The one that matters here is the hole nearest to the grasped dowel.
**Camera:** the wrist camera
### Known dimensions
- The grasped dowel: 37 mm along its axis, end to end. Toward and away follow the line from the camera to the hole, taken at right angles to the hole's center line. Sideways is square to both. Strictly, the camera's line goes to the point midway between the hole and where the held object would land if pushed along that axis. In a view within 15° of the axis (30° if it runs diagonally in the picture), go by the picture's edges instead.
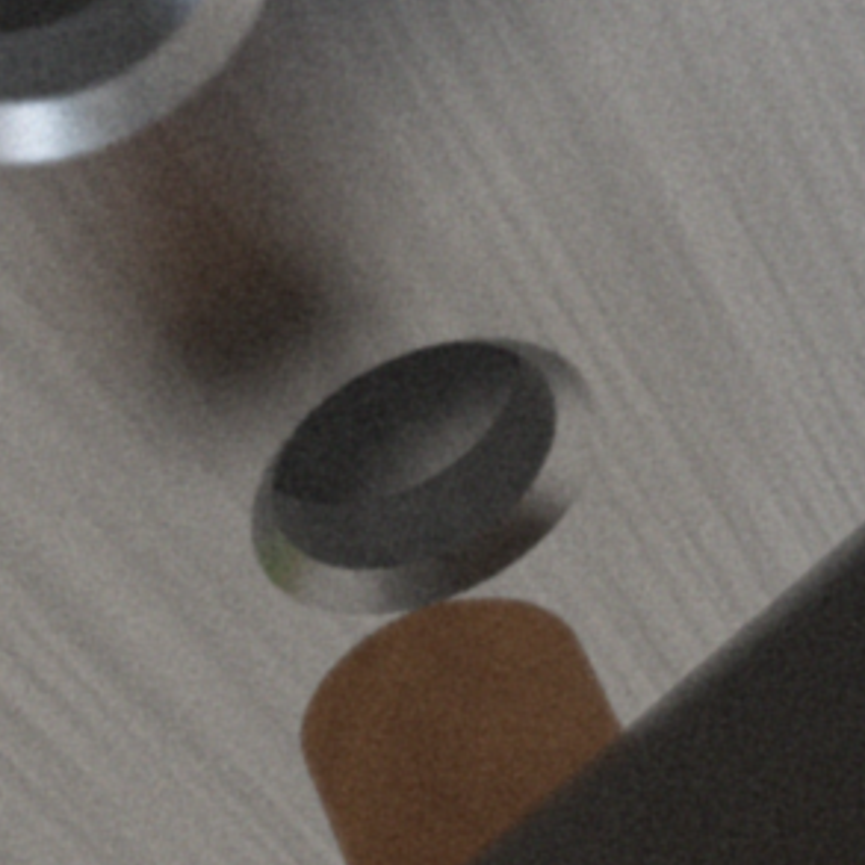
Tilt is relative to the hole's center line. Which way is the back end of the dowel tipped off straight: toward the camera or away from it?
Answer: The back end is tipped toward the camera.

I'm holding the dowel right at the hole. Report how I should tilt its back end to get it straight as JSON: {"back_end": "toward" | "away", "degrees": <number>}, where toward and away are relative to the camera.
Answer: {"back_end": "away", "degrees": 3}

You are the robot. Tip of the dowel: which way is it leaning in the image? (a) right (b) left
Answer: a

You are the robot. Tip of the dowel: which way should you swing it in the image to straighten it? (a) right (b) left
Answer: b

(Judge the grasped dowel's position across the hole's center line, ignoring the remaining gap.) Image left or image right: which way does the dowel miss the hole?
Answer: Image left

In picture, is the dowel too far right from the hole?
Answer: No
